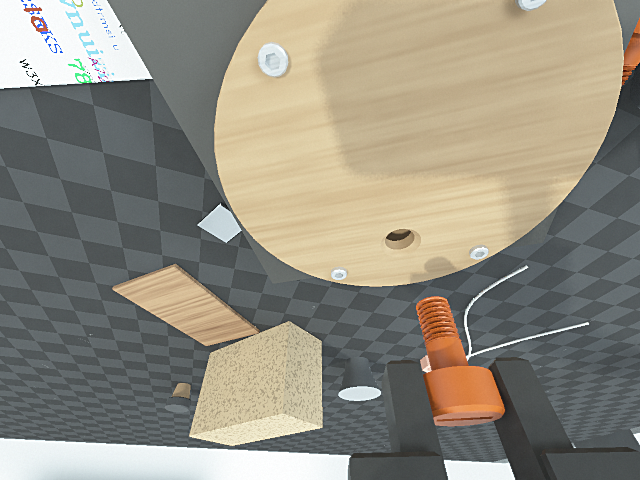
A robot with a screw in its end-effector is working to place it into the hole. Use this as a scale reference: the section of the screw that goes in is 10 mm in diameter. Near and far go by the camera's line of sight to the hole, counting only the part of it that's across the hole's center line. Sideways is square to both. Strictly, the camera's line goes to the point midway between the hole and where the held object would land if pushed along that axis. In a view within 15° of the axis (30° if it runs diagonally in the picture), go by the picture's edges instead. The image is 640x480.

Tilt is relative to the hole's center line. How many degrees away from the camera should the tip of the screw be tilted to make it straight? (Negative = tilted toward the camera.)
3°
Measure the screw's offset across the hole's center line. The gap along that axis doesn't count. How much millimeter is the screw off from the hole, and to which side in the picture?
4 mm to the right
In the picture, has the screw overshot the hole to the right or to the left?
It has overshot to the right.
